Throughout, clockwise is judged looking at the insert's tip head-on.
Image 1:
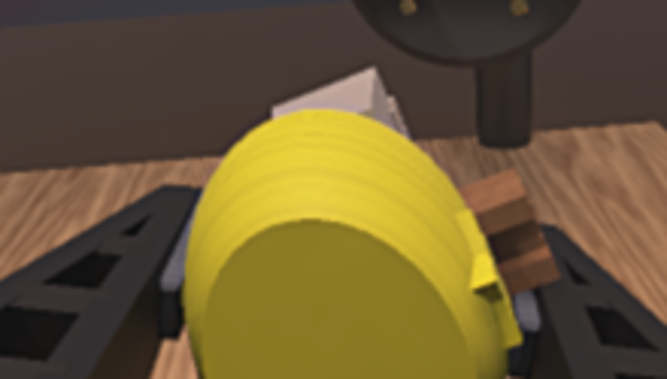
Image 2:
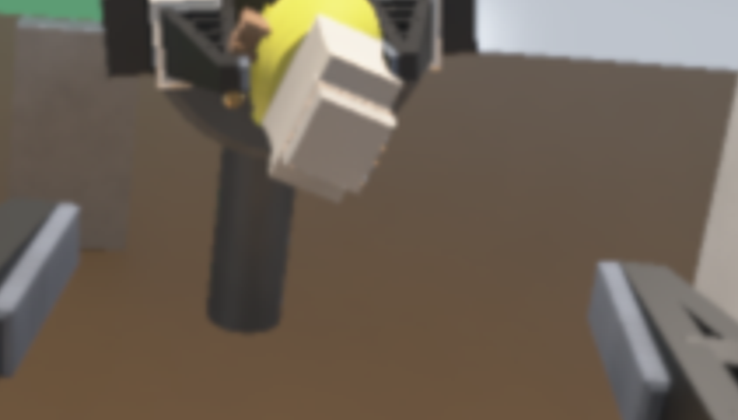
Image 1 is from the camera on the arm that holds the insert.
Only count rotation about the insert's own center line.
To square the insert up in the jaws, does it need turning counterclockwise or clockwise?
Counterclockwise
